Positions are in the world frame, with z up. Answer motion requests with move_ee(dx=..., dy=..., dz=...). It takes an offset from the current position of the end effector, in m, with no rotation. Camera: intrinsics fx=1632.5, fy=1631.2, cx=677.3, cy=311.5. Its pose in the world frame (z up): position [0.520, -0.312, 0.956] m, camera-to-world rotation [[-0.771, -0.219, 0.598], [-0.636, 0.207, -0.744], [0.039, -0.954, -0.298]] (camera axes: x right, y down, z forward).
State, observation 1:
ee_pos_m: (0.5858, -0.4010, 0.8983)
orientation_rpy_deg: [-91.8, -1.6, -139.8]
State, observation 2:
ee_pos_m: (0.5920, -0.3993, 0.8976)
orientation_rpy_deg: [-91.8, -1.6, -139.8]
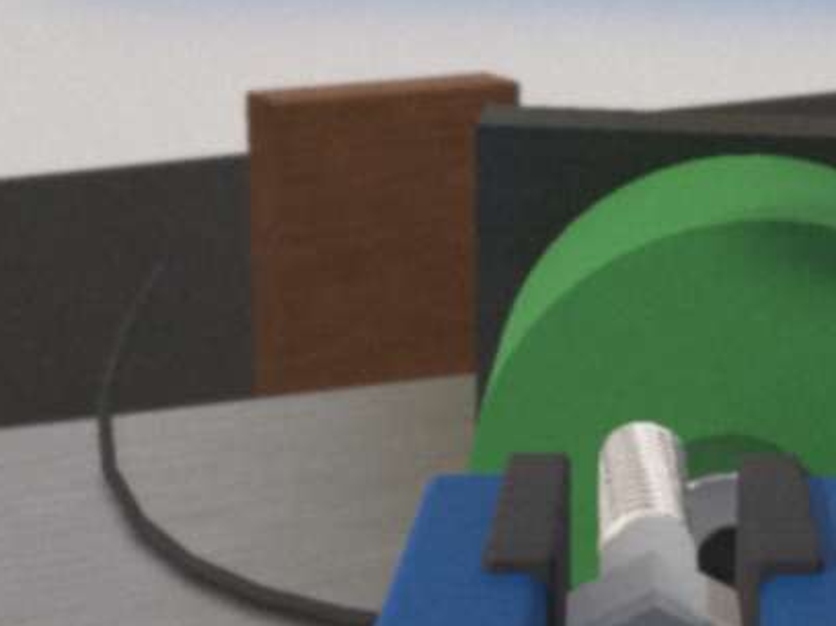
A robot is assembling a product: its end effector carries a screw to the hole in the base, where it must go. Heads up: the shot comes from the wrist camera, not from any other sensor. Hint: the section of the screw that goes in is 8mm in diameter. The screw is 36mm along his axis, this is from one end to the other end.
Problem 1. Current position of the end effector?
(0.5920, -0.3993, 0.8976)

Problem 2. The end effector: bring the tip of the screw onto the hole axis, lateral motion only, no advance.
move_ee(dx=-0.0087, dy=-0.0073, dz=-0.0288)

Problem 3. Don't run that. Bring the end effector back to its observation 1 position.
move_ee(dx=-0.0062, dy=-0.0017, dz=0.0007)
